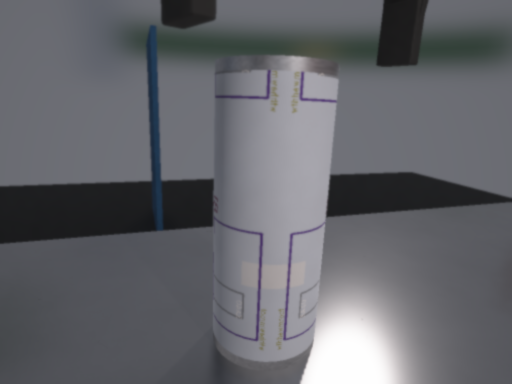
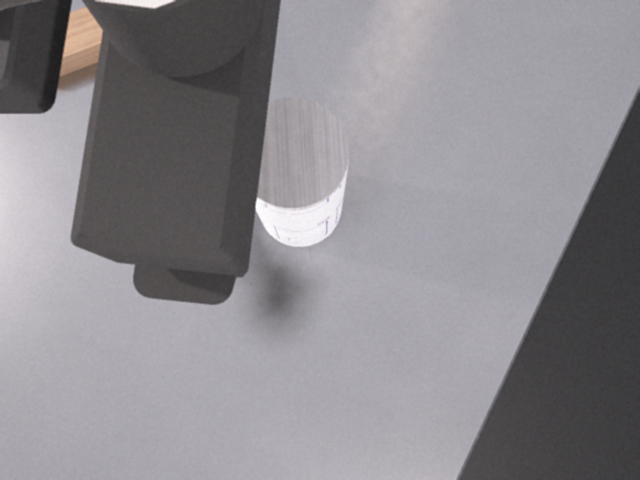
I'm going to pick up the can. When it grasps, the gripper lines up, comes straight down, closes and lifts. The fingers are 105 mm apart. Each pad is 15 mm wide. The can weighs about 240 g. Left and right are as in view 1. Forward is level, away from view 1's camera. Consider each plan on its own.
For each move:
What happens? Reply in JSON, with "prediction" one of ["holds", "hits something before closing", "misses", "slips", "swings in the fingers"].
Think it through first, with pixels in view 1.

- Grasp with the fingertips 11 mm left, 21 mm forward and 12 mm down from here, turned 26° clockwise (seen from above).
Open fingertips: [164, 78] and [388, 90]
Their height above the table: 126 mm
Way in: clear.
The fingers overlap it by 8 mm from their tips.
Width at the pads: 52 mm
Once gripped, the pads press on it head-on.
Weight: about 240 g
Center of mass: [269, 212], 2 mm horizontally from the middle of where it's gripped
The pads can hold that.
Answer: {"prediction": "holds"}

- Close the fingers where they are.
Open fingertips: [200, 25] and [392, 64]
Their height above the table: 138 mm
Way in: clear.
Between the pads: nothing. They close 4 mm short of it.
Answer: {"prediction": "misses"}

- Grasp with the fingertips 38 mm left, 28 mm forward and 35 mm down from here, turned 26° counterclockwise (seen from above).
Open fingertips: [151, 142] and [265, 128]
Their height above the table: 103 mm
Way in: clear.
The fingers overlap it by 31 mm from their tips.
They meet a corner or a slope.
That's too steep for friction to hold.
Answer: {"prediction": "slips"}
